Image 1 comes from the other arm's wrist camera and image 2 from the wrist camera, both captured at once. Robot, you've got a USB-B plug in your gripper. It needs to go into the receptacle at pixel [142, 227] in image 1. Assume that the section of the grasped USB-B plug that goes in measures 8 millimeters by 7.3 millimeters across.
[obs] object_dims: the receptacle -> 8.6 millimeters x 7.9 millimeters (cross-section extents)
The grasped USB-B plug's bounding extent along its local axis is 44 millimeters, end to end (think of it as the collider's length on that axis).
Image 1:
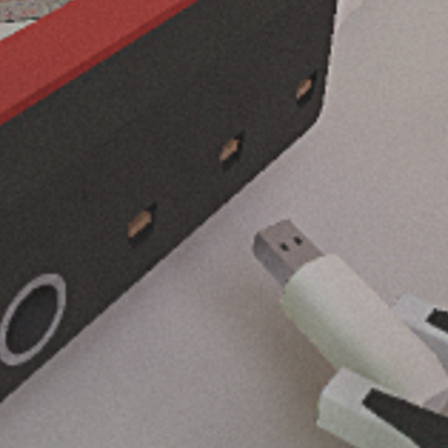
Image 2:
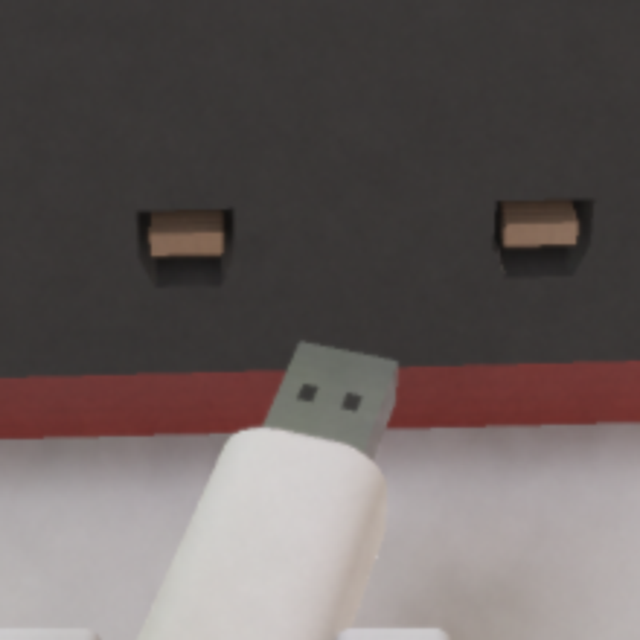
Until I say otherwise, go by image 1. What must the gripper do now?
Swing the USB-B plug's tail end 19.3 deg toward the top of the picture and 7.1 deg to the far side, pivoting on its tip. Move the USB-B plug 9 mm toward the bottom of the picture and 10 mm to the near side. Then guide it straight in.
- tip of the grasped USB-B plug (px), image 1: [268, 237]
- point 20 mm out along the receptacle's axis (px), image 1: [227, 270]
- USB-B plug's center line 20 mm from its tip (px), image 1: [335, 309]
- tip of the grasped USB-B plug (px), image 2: [348, 382]
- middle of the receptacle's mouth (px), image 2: [186, 248]
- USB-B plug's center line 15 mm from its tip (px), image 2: [295, 515]
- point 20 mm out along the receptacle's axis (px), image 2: [183, 377]
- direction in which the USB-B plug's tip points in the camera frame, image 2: [0.31, -0.68, 0.67]
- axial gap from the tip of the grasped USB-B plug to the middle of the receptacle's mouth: 21 mm
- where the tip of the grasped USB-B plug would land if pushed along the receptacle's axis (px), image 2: [335, 249]
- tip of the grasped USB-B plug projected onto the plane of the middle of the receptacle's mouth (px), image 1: [182, 196]

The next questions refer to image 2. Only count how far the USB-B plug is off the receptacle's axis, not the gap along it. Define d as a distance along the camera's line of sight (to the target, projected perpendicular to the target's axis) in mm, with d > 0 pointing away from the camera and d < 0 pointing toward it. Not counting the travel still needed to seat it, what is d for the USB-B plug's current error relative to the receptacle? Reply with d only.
1

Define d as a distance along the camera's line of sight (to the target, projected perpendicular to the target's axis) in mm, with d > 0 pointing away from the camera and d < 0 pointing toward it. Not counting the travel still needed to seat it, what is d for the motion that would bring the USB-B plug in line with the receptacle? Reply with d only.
-1
